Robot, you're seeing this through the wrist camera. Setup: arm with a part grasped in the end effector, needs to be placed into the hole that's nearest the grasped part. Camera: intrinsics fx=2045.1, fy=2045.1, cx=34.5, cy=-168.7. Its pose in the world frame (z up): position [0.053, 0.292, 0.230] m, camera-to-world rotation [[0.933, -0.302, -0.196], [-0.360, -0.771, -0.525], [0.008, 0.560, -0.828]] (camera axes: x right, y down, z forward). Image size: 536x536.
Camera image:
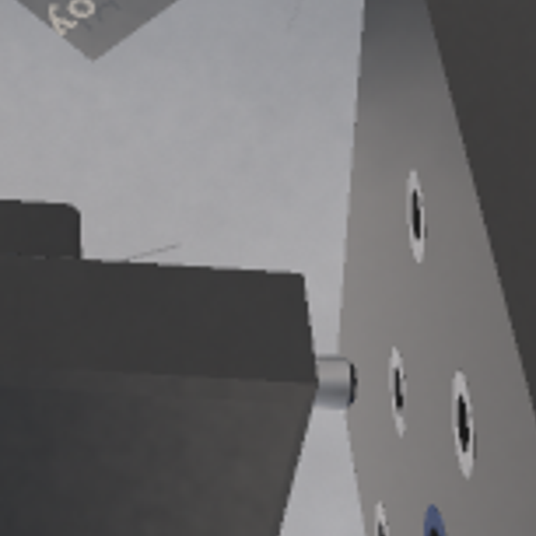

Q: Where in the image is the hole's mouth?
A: [463, 423]

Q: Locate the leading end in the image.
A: [352, 384]

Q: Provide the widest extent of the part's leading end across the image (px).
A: 38 px

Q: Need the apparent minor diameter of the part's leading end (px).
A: 8 px

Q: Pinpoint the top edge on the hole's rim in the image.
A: [461, 393]

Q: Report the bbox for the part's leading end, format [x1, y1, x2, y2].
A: [348, 365, 356, 403]

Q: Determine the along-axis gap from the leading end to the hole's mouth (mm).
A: 8.0 mm

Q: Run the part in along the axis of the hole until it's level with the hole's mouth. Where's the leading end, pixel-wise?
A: [457, 381]

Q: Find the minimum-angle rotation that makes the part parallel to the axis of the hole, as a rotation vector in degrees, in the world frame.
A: [0, 0, 7]

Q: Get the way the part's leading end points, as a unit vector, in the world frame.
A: [0.90, -0.44, 0.01]

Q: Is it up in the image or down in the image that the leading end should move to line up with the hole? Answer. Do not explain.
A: Down

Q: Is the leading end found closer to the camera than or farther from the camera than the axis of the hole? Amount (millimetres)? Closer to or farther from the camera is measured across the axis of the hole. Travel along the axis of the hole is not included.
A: Farther, 1.3 mm

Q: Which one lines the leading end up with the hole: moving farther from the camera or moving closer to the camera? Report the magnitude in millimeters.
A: Closer, 1.3 mm

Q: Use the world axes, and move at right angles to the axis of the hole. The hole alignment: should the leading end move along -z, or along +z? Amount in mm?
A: +z, 3.2 mm

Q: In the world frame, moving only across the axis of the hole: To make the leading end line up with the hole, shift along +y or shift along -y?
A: -y

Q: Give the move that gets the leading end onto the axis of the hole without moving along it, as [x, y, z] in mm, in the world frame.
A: [-0.3, -1.0, 3.2]
